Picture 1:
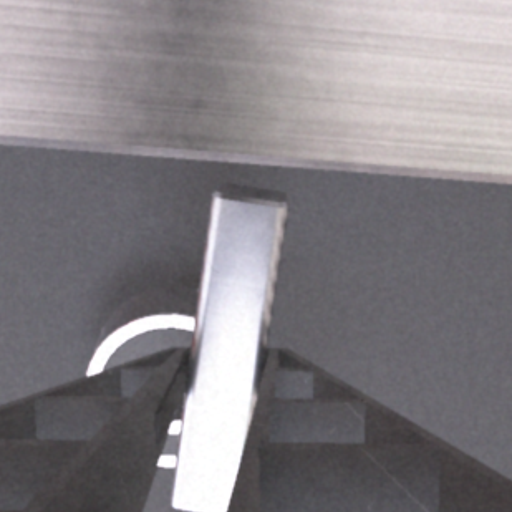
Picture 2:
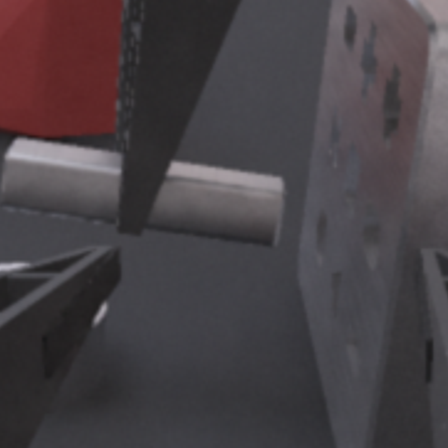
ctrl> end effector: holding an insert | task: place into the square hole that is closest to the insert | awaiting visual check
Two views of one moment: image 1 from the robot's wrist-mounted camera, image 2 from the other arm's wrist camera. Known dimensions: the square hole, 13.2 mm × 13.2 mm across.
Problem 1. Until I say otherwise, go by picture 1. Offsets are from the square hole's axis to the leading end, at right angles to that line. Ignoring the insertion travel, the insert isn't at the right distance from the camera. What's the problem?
It's too far from the camera.

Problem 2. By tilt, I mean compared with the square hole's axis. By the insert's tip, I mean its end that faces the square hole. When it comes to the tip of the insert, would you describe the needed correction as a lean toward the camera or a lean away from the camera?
Toward

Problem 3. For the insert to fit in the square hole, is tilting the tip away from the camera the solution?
No

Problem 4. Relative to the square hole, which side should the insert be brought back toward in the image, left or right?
Left

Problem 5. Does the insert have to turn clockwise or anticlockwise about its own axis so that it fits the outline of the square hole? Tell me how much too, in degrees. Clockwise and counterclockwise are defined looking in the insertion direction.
6° clockwise

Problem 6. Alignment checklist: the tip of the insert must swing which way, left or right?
left

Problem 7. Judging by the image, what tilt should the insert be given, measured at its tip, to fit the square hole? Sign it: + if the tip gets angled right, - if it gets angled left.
-4°
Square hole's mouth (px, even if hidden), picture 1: [227, 100]
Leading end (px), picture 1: [252, 192]
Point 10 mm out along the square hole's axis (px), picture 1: [222, 171]
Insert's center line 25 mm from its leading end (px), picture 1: [229, 347]
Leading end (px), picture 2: [280, 212]
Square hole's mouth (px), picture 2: [351, 180]
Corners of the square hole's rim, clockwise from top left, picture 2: [351, 137], [361, 162], [351, 224], [342, 197]
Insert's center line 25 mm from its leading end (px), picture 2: [151, 193]
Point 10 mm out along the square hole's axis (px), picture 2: [301, 177]
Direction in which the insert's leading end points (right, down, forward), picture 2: [0.98, 0.15, 0.13]
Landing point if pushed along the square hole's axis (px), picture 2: [351, 217]
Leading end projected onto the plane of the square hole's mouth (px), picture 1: [260, 98]
